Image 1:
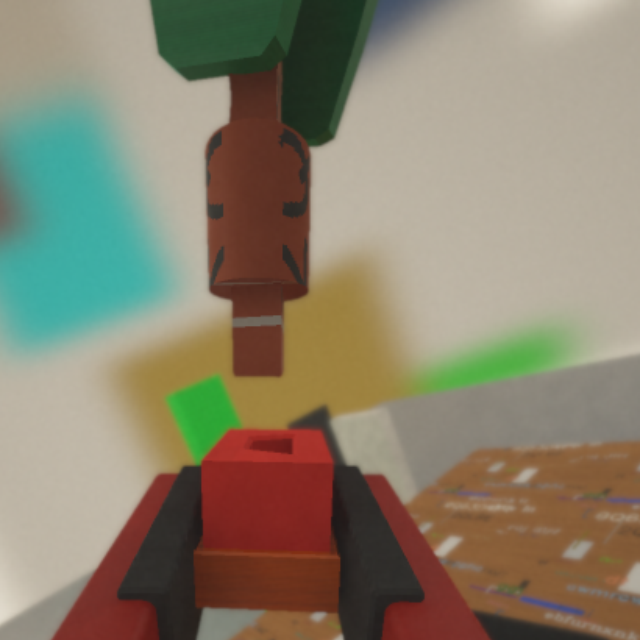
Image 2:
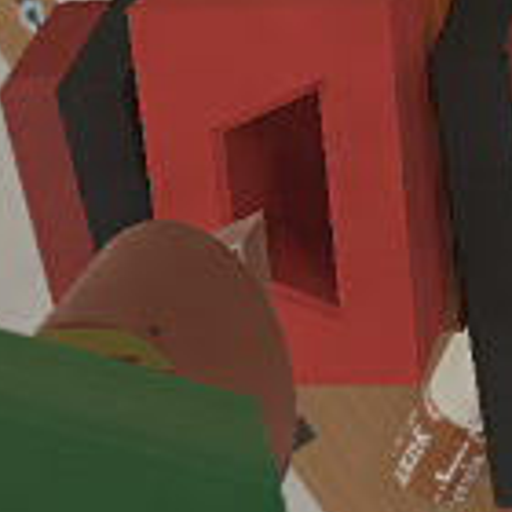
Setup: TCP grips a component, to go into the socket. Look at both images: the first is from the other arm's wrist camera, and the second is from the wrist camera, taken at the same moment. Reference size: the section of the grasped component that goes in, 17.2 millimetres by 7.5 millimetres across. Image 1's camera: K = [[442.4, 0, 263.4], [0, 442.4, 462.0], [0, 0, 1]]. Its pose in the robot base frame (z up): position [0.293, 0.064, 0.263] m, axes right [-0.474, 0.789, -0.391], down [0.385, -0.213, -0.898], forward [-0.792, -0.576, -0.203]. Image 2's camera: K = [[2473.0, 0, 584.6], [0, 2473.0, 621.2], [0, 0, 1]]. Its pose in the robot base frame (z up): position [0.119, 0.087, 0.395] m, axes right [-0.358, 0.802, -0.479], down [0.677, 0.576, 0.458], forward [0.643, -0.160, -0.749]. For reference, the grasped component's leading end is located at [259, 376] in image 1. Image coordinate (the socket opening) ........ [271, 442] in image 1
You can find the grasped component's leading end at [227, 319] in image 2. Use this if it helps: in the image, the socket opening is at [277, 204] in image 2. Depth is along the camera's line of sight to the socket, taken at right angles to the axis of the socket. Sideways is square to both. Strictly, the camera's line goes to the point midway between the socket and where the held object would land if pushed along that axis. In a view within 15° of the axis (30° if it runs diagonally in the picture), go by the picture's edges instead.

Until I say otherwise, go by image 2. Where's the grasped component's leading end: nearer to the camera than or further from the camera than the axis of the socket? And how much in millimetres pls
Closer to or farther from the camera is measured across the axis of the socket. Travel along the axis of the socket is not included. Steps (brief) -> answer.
Image 2: leading end at [227, 319], socket at [277, 204]
Image 1: leading end at [259, 376], socket at [271, 442]
Let g be the gap along the axis, d the offset away from image 2's camera, and s the offset to the right in image 2
s ≈ 1.0 mm
In image 2 it looks 9.2 mm out along the axis: 0.4 g + 0.92 d - 0.01 s = 9.2
In image 1 it looks 10.9 mm out along the axis: 0.98 g - 0.15 d - 0.11 s = 10.9
Solving: g = 12.0 mm, d = 4.8 mm
Answer: further, 4.8 mm
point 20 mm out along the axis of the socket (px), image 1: [272, 327]
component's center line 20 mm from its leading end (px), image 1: [259, 245]
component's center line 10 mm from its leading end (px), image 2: [193, 371]
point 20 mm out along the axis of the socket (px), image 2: [219, 303]
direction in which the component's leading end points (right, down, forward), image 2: [0.10, -0.47, 0.88]
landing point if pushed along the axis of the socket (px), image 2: [260, 260]
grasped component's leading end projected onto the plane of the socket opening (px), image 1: [259, 447]
